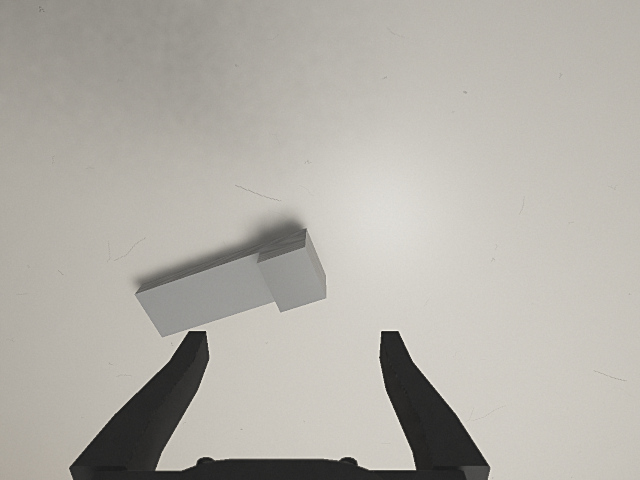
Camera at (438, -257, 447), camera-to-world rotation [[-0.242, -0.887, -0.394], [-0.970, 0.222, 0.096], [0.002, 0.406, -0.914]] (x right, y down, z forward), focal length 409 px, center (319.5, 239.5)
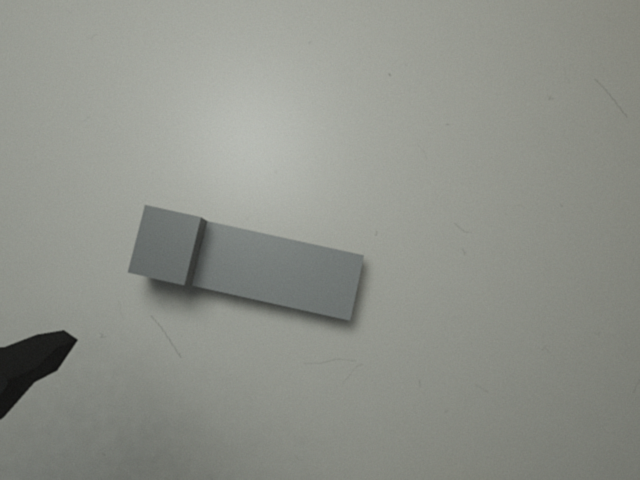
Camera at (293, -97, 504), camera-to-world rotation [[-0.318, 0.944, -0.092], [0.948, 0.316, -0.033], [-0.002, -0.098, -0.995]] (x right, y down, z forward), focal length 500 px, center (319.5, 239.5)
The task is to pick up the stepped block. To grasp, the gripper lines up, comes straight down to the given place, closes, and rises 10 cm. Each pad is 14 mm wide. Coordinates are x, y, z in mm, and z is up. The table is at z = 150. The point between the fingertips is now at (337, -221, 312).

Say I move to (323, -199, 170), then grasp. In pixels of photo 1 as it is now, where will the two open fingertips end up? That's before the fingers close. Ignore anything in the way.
(233, 243) and (328, 243)

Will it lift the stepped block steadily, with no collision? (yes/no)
no

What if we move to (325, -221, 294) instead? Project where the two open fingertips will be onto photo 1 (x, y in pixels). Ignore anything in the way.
(227, 339) and (379, 339)

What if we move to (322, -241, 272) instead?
(275, 309) and (414, 309)

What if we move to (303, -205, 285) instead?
(215, 369) and (354, 369)

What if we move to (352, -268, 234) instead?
(313, 218) and (439, 218)
